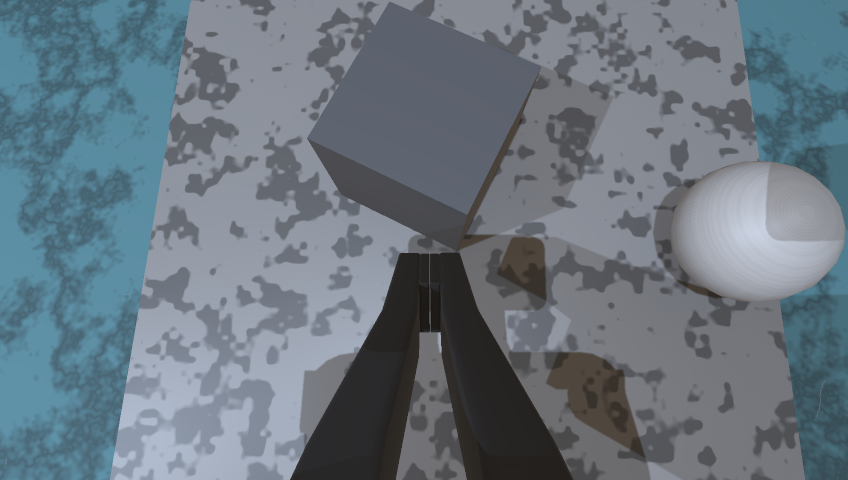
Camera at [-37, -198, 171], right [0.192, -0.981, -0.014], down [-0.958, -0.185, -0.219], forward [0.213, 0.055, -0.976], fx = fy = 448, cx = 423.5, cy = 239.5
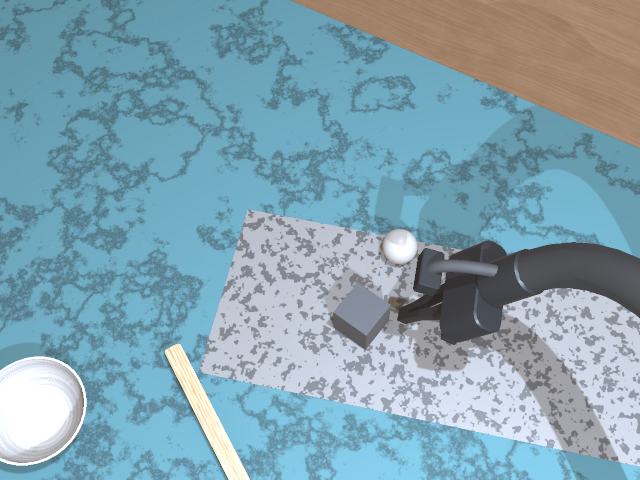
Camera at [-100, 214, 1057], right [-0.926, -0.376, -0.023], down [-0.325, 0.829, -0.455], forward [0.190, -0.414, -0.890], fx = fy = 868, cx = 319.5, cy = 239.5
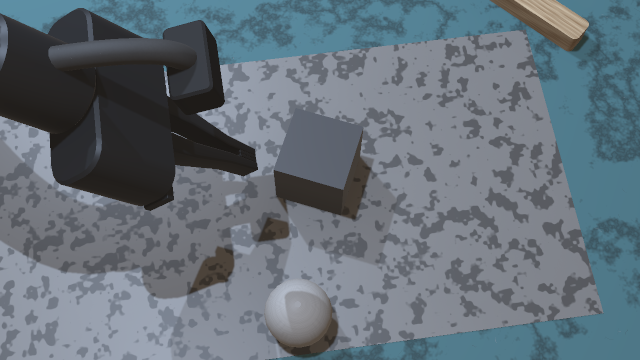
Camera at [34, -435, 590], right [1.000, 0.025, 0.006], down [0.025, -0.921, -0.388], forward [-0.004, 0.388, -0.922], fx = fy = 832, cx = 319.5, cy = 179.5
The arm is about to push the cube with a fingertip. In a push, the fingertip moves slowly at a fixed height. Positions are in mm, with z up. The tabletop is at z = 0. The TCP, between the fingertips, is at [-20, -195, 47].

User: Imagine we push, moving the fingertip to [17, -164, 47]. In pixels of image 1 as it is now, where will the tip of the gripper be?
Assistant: [351, 136]

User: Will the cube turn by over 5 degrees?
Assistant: Yes

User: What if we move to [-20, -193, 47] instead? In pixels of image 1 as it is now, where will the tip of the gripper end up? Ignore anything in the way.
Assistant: [422, 274]
